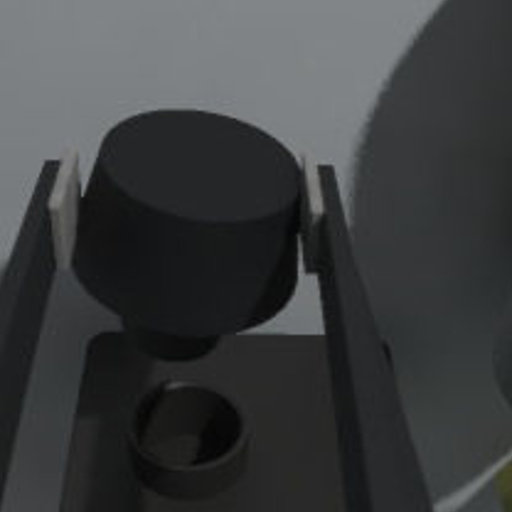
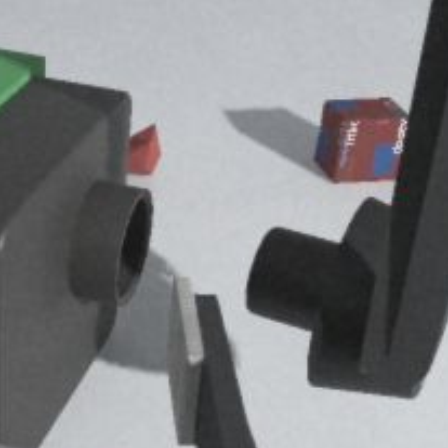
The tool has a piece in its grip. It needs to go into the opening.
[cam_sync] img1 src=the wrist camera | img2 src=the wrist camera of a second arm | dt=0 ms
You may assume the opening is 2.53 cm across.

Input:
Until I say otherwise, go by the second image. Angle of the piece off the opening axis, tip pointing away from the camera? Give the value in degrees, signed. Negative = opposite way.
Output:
8
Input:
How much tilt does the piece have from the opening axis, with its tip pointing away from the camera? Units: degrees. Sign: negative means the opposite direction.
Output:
8
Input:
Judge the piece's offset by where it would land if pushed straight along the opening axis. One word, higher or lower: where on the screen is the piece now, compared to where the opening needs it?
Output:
higher
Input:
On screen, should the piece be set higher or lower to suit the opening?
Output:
lower
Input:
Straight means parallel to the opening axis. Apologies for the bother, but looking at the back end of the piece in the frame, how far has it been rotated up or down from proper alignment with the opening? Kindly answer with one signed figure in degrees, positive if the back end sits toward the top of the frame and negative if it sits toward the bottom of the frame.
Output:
-4°
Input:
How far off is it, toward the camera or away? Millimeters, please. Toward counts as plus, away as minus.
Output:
-2.9 mm
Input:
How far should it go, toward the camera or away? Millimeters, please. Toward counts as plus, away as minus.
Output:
+2.9 mm
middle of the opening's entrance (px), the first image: (188, 421)
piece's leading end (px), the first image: (171, 327)
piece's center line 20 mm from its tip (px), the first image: (184, 256)
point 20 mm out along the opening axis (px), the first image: (187, 364)
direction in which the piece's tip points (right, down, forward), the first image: [-0.17, 0.81, 0.56]
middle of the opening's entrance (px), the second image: (135, 248)
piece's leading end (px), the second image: (262, 269)
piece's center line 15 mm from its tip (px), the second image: (321, 286)
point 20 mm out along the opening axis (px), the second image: (213, 265)
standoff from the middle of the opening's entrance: 31.5 mm
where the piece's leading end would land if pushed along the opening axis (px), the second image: (138, 243)
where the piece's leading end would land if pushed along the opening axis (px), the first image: (174, 421)
